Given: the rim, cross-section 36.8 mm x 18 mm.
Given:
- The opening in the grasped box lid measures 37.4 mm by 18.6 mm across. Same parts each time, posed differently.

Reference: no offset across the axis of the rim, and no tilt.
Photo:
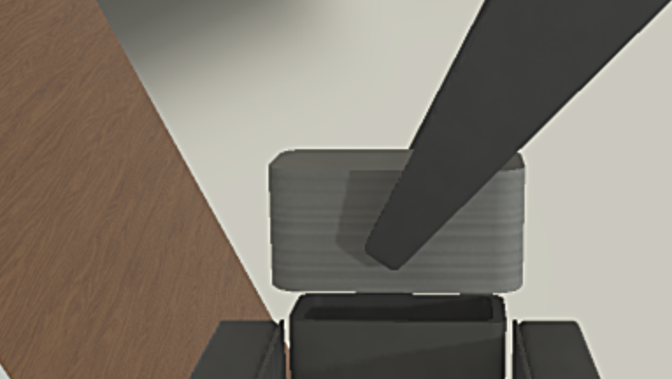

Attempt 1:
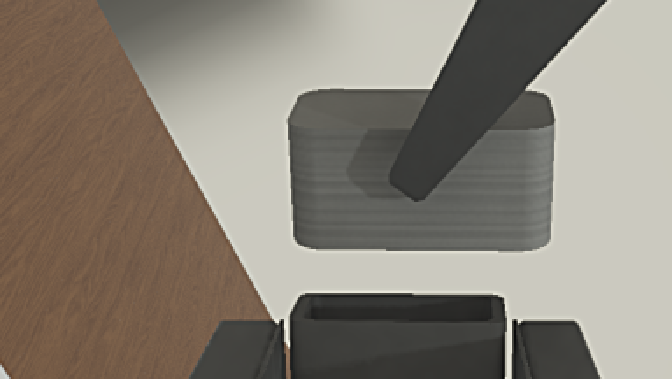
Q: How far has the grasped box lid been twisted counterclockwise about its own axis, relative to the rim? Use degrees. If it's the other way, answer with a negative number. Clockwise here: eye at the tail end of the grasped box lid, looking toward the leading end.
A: 0

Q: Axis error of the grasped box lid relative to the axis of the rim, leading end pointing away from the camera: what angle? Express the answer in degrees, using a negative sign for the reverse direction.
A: 9

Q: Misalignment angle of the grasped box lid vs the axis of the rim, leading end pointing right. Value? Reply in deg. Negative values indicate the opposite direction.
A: 0
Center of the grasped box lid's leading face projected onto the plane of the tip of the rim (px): [422, 311]
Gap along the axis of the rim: 15.2 mm

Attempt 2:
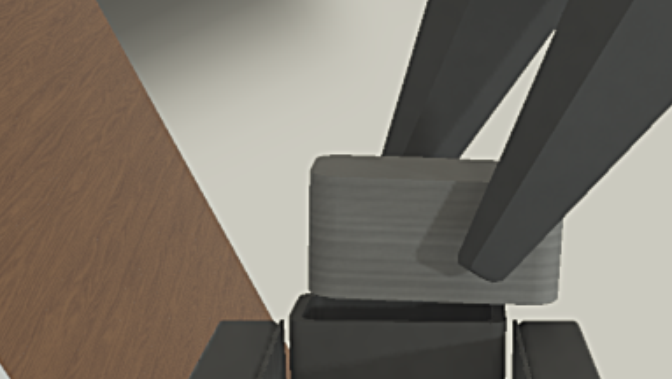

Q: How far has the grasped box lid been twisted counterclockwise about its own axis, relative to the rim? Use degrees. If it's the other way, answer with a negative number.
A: 2

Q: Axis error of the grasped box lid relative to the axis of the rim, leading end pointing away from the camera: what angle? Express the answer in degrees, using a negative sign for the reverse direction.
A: 0

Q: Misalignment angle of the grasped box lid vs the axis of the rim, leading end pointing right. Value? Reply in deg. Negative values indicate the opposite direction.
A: -2
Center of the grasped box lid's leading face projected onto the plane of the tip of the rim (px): [432, 307]
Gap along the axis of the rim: 4.1 mm

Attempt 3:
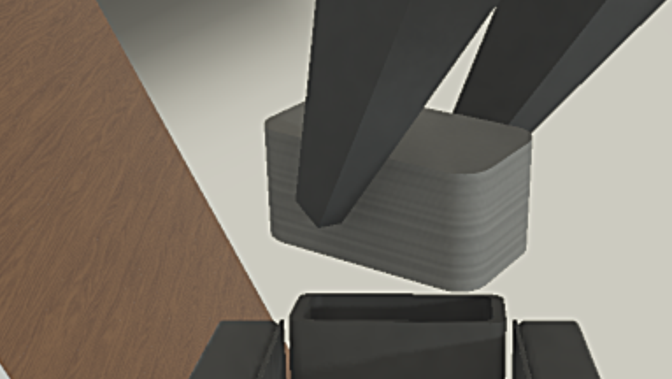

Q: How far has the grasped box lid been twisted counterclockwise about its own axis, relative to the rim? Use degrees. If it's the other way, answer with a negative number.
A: -30

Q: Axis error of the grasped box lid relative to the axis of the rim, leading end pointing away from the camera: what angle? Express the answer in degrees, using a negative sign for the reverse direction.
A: 13

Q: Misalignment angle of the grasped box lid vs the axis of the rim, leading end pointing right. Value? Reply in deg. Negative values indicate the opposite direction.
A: 0
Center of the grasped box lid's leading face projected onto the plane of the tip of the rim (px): [397, 307]
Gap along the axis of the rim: 11.9 mm
